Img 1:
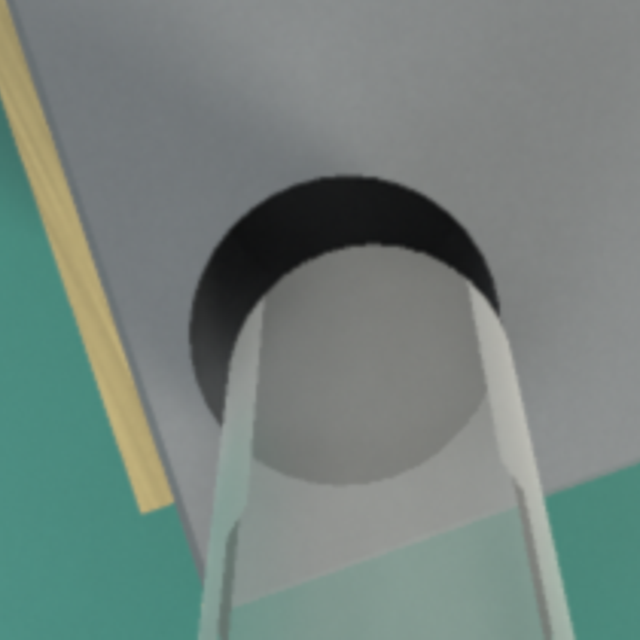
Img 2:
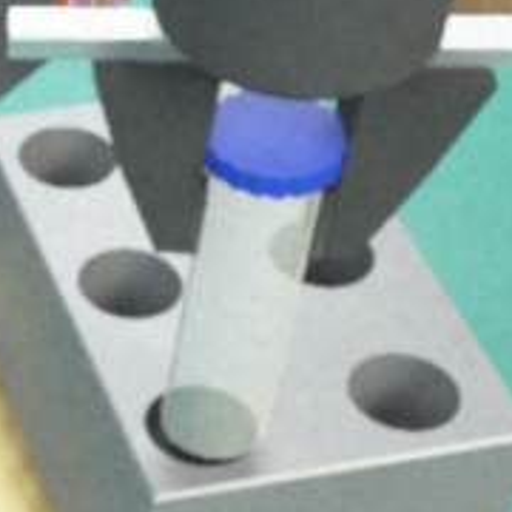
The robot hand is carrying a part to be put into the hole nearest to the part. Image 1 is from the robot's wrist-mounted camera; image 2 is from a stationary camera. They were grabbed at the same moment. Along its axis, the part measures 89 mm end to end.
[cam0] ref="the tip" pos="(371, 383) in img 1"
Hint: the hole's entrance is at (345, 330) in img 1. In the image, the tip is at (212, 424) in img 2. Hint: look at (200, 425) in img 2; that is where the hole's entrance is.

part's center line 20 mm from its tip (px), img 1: (377, 508)
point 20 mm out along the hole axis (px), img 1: (348, 444)
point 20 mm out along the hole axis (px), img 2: (212, 366)
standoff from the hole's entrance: 4 mm
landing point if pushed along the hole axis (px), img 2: (210, 434)
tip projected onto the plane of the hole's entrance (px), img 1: (370, 363)
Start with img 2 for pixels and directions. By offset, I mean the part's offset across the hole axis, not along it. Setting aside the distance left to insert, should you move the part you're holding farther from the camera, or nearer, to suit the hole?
Farther
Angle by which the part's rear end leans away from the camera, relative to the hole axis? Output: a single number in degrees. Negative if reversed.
0.0
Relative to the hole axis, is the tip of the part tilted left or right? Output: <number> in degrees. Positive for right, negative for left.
0.0
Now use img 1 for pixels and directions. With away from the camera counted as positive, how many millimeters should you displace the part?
-3 mm
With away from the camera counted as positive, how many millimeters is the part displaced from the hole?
3 mm
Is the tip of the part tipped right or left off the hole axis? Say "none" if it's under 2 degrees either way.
none
